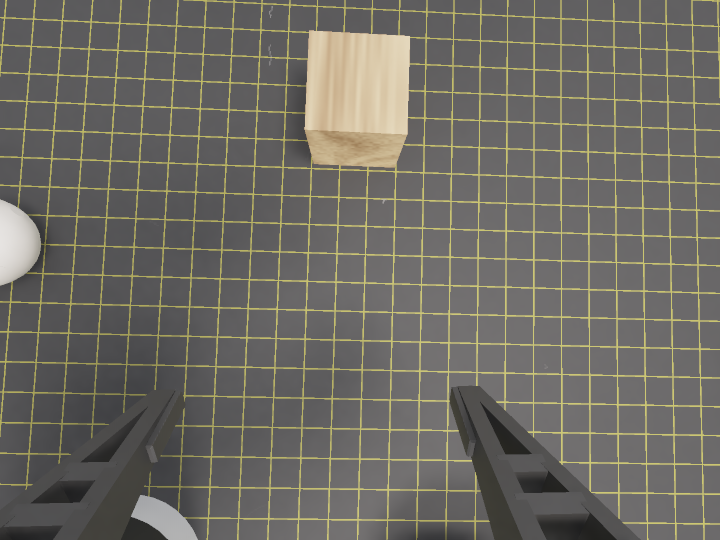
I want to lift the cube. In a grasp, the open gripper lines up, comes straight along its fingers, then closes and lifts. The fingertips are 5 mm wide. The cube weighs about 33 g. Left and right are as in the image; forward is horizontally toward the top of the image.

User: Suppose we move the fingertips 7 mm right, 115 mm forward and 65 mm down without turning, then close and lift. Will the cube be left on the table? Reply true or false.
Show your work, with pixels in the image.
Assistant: Open fingertips: (276, 64) and (420, 66)
Their height above the table: 24 mm
Way in: clear.
The fingers overlap it by 17 mm from their tips.
Width at the pads: 37 mm
Once gripped, the pads press on it head-on.
Weight: about 33 g
Center of mass: (356, 106)
The pads can hold that.
Answer: false

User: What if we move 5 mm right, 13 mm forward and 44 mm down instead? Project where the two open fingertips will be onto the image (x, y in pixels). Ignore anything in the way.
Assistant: (257, 321) and (430, 320)

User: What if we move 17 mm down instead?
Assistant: (212, 379) and (433, 376)

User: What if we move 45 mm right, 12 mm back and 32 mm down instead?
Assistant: (376, 407) and (566, 404)

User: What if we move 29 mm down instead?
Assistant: (225, 370) and (424, 368)

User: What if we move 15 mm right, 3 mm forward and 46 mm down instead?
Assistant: (286, 349) and (457, 348)

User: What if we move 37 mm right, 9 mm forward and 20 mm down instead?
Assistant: (349, 344) and (560, 342)

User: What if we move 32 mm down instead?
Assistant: (229, 368) and (422, 365)
